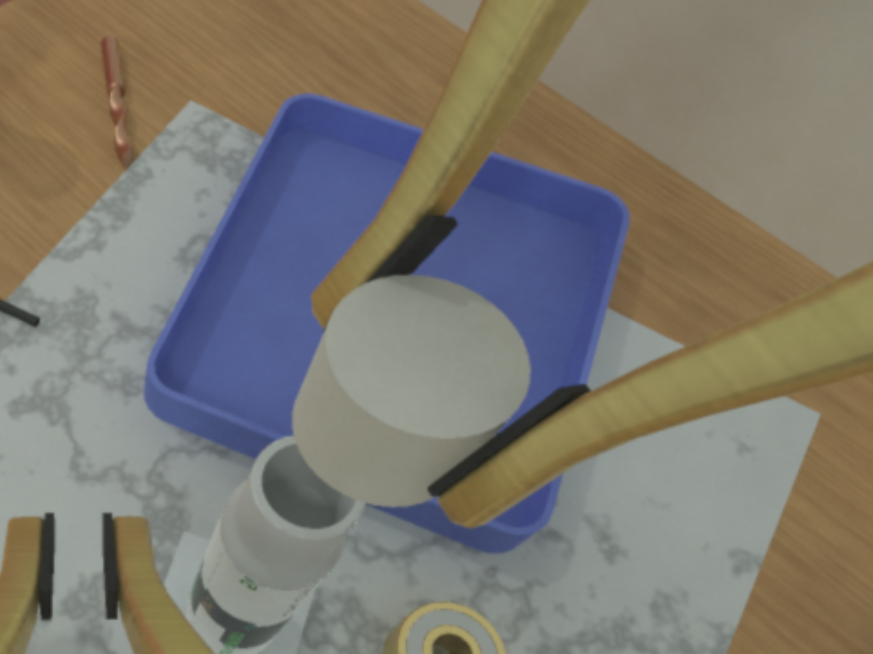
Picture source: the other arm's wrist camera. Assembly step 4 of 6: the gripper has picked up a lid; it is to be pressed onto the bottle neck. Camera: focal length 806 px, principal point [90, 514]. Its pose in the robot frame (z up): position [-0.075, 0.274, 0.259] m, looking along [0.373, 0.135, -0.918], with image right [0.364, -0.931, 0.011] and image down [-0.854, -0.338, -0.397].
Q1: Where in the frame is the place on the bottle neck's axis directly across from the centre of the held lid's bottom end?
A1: [353, 411]
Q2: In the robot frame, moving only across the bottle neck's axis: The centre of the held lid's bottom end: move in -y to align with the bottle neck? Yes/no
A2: No
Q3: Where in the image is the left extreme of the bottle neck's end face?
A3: [253, 484]
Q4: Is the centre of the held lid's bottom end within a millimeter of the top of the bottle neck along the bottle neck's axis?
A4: No
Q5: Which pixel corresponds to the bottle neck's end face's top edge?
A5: [303, 435]
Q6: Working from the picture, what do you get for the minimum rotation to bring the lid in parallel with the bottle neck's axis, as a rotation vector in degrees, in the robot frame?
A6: [1, -3, 0]
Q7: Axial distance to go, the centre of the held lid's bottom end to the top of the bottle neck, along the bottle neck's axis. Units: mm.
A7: 29.1 mm
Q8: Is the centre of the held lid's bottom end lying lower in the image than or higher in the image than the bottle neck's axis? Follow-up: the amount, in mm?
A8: Lower, 3.6 mm
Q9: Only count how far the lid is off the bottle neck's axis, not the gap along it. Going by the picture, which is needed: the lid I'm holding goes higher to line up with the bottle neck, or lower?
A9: higher
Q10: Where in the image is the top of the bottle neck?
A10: [309, 484]
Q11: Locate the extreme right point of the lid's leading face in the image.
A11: [465, 430]
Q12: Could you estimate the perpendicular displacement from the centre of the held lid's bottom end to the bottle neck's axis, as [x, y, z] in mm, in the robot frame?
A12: [2.0, 4.9, 0.0]
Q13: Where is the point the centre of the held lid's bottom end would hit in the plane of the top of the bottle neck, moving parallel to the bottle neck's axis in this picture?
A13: [330, 501]
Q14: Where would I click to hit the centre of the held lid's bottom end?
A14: [378, 430]
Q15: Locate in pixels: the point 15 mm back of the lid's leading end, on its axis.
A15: [411, 377]
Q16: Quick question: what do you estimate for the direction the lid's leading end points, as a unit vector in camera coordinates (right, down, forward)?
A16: [-0.01, 0.44, 0.90]
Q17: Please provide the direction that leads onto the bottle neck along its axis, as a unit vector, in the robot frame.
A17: [0.00, 0.00, -1.00]
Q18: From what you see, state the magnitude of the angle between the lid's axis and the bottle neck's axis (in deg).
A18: 3°
